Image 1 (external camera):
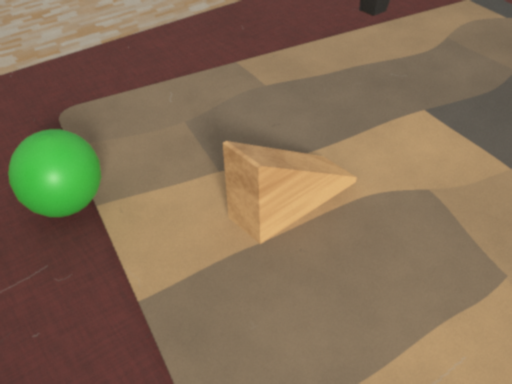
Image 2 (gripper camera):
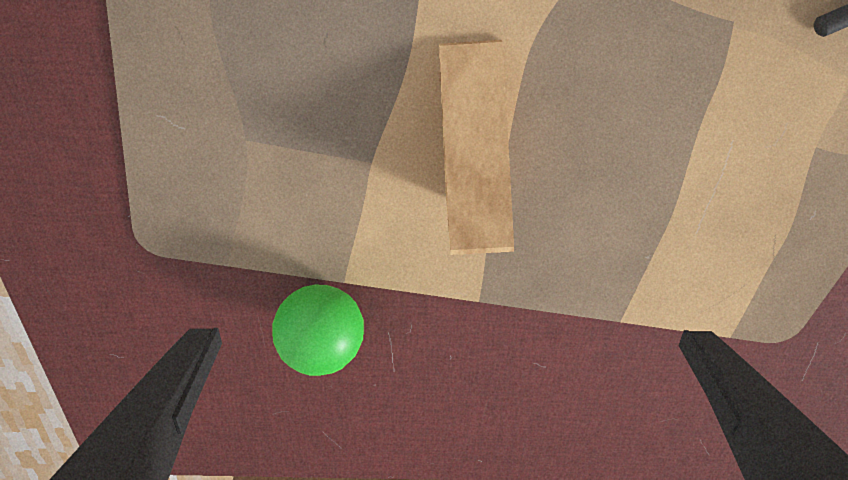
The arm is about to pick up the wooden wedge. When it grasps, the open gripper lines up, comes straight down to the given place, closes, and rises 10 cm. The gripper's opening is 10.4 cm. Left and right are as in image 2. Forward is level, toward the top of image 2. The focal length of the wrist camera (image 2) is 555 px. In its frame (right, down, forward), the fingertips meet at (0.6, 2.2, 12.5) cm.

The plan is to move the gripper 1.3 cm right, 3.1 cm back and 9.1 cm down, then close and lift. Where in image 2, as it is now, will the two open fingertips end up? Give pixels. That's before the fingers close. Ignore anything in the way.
(339, 236) and (602, 238)

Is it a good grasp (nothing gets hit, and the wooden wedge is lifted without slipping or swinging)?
No
